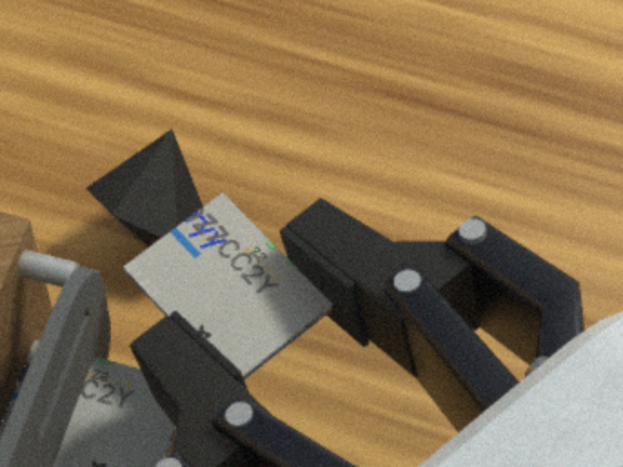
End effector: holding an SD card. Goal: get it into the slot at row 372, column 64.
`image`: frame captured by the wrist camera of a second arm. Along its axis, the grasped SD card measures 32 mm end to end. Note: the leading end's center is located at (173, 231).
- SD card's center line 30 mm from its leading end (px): (276, 339)
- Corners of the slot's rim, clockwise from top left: (86, 310), (88, 317), (42, 435), (40, 429)
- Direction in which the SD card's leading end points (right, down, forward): [-0.63, -0.67, 0.39]
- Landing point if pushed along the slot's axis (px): (125, 219)
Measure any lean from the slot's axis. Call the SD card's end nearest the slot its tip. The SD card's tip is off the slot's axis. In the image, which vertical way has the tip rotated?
Up
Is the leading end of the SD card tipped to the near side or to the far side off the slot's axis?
Far side
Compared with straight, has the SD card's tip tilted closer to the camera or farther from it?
Farther from the camera.
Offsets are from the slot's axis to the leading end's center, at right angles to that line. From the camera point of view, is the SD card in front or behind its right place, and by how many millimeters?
Behind, 15.5 mm
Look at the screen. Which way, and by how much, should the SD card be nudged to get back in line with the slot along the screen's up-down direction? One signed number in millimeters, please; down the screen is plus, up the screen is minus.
+30.1 mm
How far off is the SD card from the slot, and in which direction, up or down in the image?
30.1 mm up
